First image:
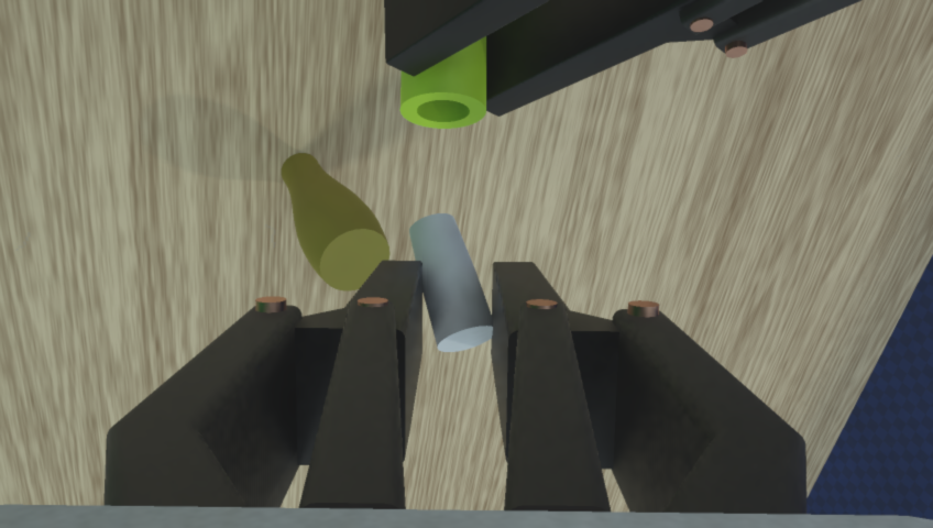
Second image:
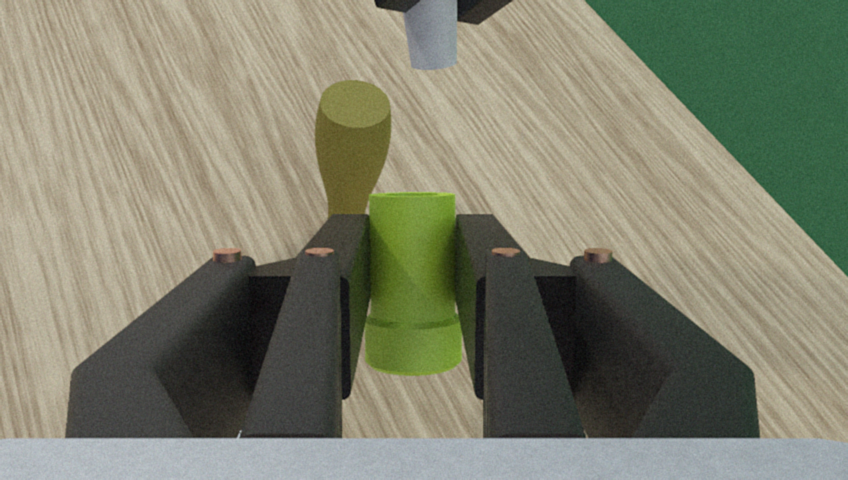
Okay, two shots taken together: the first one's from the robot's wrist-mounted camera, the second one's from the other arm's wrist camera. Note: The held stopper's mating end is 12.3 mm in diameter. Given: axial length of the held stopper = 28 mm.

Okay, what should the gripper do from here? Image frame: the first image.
Swing the held stopper's rear end 16.4° left and 10.3° away from the camera, pivoting on its leading end. Shift the held stopper 2.2 mm right and 5.3 mm away from the camera. Then guide it straight in.
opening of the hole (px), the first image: (443, 111)
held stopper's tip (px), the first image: (431, 225)
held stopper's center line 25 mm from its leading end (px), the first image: (463, 327)
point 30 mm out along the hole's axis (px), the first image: (441, 233)
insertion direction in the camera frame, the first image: [0.01, -0.97, 0.24]
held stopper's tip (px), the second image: (433, 64)
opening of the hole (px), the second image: (412, 194)
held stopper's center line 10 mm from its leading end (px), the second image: (430, 19)
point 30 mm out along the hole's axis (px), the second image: (410, 64)
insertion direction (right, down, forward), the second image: [0.01, 0.99, 0.12]
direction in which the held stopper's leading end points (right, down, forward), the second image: [0.09, 0.90, 0.43]
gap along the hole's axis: 29.7 mm
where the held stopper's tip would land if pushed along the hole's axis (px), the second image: (434, 194)
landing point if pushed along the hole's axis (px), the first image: (434, 101)
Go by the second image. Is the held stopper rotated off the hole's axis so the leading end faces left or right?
right
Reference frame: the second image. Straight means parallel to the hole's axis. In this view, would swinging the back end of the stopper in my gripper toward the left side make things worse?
Yes
